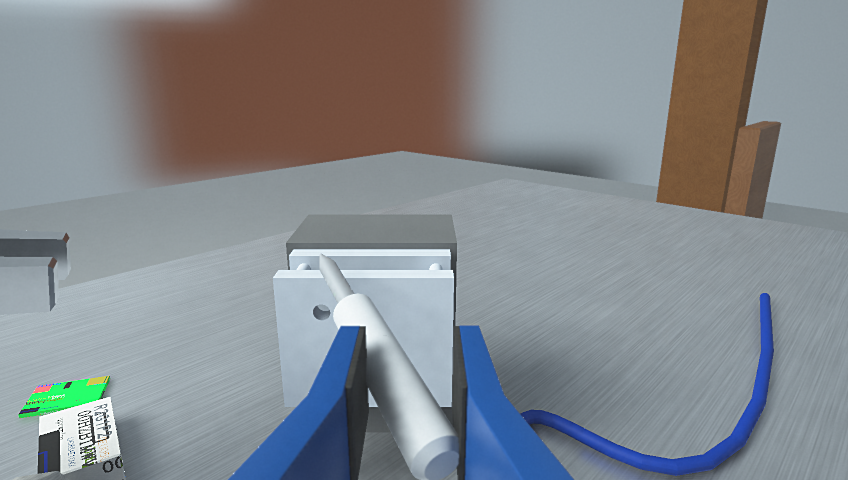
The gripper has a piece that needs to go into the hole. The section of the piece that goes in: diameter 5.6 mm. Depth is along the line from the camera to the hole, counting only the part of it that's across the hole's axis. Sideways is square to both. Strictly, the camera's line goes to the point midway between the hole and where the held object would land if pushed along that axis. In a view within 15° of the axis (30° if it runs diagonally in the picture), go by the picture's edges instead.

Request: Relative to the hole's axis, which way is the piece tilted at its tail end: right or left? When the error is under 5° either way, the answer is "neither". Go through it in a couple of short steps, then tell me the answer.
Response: Leading end at (320, 254)
50 mm back along its center line: (373, 345)
If it were straight, that would be at (282, 322)
The difference has a component of 92.9 px right
At about 4.03 px/mm, that's 92.9 / 4.03 = 23.1 mm
Its tail end leans asin(23.1 / 50) = 28° that way, so its leading end points left
Final answer: right
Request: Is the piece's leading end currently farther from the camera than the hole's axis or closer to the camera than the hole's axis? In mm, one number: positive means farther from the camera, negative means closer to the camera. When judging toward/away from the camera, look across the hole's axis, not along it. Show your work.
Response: Leading end at (320, 254), hole at (321, 312)
Gap along the axis ≈ 0.3 mm
Pushed straight in, it lands at (321, 254)
Its miss has a component of 52.8 px closer to the camera
Scale that way ≈ 2.73 px/mm
Offset = 52.8 / 2.73 = 19.3 mm
Final answer: -19.3
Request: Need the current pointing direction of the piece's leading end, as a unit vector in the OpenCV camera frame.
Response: [-0.42, -0.45, 0.79]
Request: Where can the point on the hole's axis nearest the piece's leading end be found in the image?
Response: (321, 312)
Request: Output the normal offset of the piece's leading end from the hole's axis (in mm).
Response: 21.2 mm
